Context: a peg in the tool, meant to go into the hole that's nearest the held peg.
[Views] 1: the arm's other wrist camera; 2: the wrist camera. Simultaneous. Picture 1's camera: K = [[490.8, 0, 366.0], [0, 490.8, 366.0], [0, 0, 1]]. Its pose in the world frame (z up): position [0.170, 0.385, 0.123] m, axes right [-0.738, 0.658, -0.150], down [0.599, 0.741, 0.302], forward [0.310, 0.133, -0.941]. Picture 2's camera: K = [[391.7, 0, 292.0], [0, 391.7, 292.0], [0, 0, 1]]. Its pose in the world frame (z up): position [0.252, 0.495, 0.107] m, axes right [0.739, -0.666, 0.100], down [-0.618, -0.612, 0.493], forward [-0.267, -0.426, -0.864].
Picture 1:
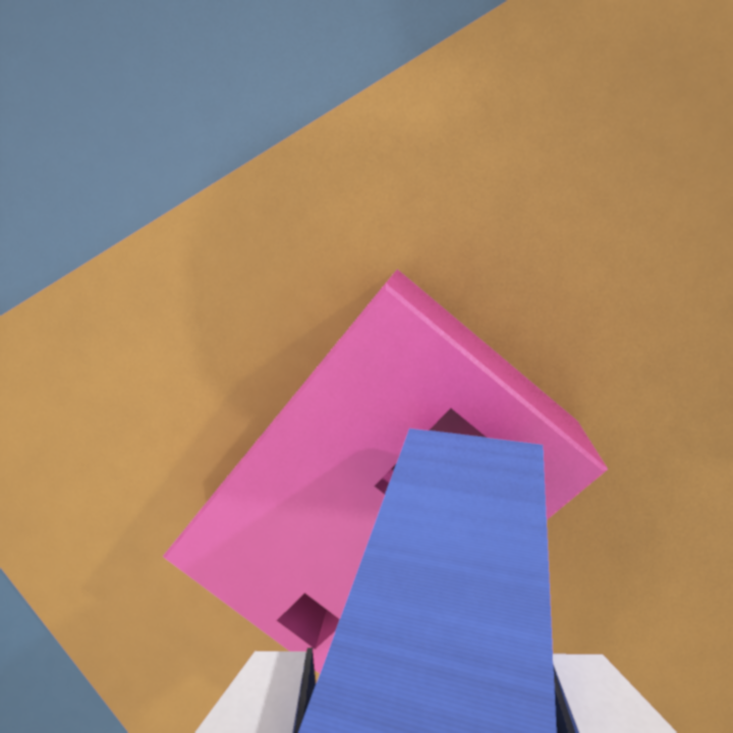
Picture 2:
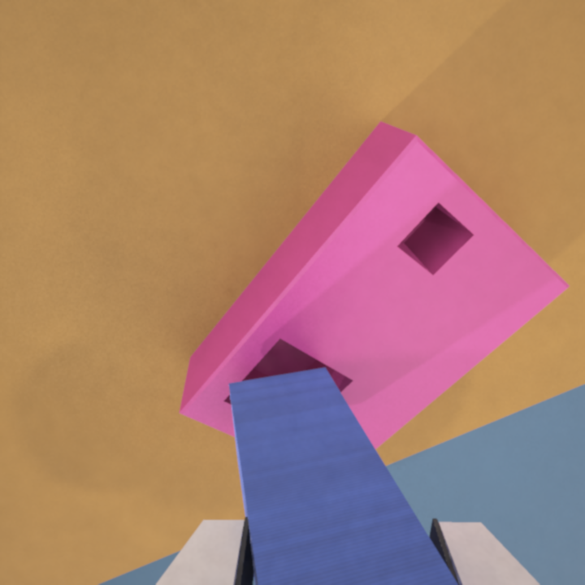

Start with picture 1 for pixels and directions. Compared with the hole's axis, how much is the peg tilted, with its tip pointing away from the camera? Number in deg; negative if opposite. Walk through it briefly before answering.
If it were straight, the peg would be seen about 31° from end-on
It's seen about 41° from end-on
Its tail end leans 41 - 31 = 10° farther from the camera, so its tip points closer to the camera
=> -10
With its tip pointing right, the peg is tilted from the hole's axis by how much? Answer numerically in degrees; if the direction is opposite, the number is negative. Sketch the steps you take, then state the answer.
Tip at x=471, y=483
30 mm back along its center line: x=452, y=607
If it were straight, that would be at x=481, y=587
The difference has a component of 30.0 px left
At about 6.58 px/mm, that's 30.0 / 6.58 = 4.6 mm
Its tail end leans asin(4.6 / 30) = 9° that way, so its tip points right
=> 9
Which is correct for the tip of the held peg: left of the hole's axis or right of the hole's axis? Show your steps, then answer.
Tip at x=471, y=483, hole at x=455, y=484
Gap along the axis ≈ 4.8 mm
Pushed straight in, it lands at x=470, y=471
Its miss has a component of 15.1 px right
Scale that way ≈ 4.62 px/mm
Offset = 15.1 / 4.62 = 3.3 mm
=> right
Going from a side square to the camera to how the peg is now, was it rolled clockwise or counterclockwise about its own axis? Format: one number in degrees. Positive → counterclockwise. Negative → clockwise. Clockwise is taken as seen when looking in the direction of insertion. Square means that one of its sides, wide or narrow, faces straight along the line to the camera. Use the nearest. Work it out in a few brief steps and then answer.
Across its tip, its midline runs from x=416, y=475 to x=529, y=491
Square to the camera, that would run from x=416, y=472 to x=528, y=494
So it's rolled about 4° counterclockwise
=> 4
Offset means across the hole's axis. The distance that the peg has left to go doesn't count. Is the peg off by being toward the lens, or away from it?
Toward the lens, 3.2 mm.
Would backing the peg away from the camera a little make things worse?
No
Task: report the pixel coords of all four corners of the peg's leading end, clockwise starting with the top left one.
x=416, y=430, x=535, y=445, x=523, y=533, x=416, y=515
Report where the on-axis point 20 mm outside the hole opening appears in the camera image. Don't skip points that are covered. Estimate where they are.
x=458, y=542
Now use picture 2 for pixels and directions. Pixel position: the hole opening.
x=288, y=390
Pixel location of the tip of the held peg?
x=280, y=413
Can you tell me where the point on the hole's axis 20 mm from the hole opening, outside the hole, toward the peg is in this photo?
x=296, y=450
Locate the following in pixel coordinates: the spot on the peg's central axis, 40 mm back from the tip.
x=324, y=548
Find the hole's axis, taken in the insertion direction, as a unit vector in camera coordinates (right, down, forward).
[-0.10, -0.49, 0.86]
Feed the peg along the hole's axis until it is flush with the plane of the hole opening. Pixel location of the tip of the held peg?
x=278, y=400
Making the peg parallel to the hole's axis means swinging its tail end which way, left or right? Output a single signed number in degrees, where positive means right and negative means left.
-8
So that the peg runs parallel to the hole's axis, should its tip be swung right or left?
right
